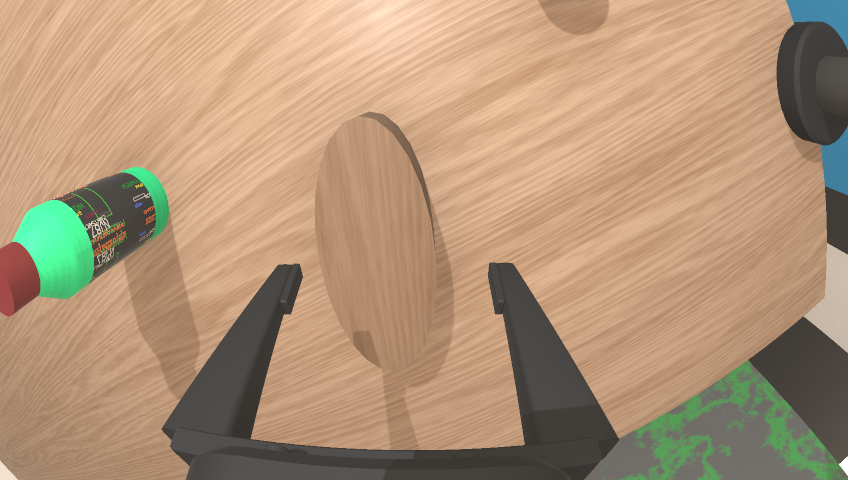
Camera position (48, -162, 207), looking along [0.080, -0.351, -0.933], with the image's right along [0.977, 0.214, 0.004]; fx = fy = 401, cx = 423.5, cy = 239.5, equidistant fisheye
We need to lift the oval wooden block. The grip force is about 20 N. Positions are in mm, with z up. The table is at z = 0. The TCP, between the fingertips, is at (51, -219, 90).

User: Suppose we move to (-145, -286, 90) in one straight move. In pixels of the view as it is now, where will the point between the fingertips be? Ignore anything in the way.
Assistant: (24, 299)

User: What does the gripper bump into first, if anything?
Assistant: The bottle
